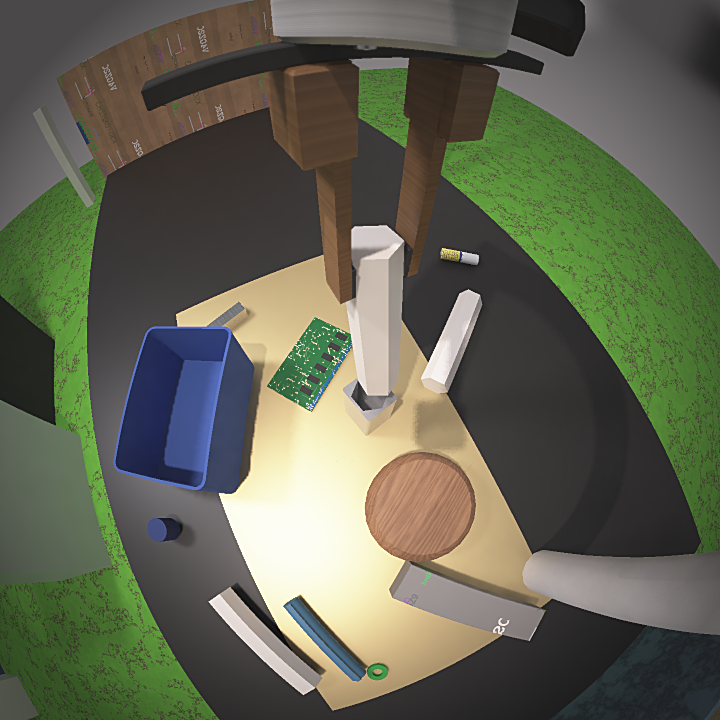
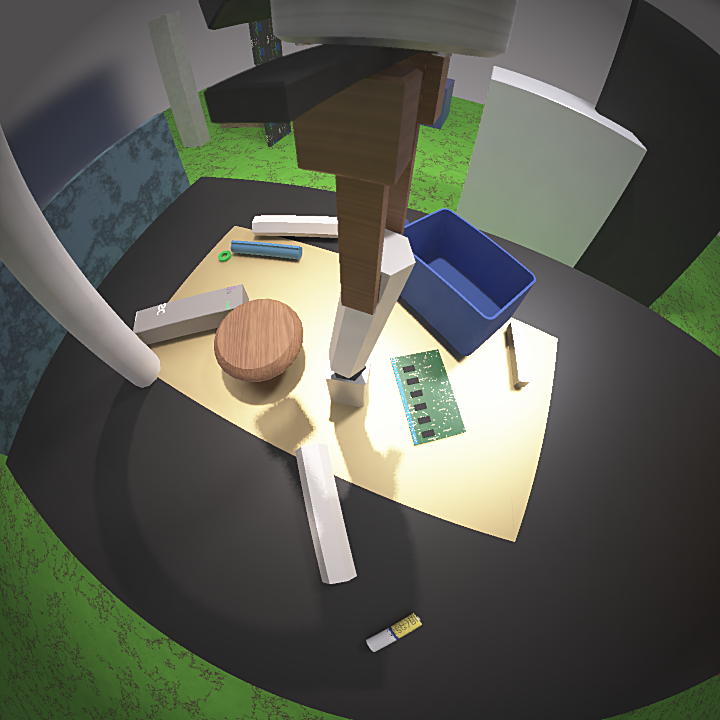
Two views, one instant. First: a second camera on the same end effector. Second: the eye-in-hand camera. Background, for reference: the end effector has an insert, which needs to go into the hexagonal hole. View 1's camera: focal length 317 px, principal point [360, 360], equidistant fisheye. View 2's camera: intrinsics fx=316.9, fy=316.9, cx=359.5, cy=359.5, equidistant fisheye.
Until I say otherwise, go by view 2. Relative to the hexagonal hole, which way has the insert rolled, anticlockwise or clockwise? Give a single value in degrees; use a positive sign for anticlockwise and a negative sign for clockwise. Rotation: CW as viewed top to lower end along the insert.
-10
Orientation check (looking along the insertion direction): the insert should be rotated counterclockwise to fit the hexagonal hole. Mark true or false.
True
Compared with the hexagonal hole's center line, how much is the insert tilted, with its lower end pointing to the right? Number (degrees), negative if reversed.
-9
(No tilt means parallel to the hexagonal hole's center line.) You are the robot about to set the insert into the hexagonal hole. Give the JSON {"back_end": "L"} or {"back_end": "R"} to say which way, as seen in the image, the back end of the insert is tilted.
{"back_end": "R"}
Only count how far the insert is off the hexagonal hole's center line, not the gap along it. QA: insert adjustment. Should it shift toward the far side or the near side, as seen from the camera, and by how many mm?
Far side, 6.0 mm
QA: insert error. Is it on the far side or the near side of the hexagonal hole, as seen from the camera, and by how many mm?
Near side, 6.0 mm
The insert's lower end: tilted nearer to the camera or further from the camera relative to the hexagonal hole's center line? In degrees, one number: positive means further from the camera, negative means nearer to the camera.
3
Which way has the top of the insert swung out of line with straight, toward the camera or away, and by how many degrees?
Toward the camera, 3°
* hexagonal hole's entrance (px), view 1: [369, 393]
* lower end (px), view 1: [377, 379]
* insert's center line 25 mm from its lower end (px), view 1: [377, 361]
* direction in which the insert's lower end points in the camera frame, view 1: [0.07, 0.55, 0.83]
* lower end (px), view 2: [346, 360]
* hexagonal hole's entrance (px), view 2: [348, 365]
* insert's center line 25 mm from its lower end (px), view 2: [350, 345]
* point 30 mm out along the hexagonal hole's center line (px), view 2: [348, 347]
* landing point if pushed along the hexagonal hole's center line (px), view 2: [346, 371]
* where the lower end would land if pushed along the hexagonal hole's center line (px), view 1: [376, 389]
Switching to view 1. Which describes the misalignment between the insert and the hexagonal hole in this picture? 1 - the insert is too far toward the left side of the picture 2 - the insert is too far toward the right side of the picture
2
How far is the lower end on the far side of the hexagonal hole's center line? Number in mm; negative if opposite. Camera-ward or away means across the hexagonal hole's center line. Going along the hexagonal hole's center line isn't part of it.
4.4
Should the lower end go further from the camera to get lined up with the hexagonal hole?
no
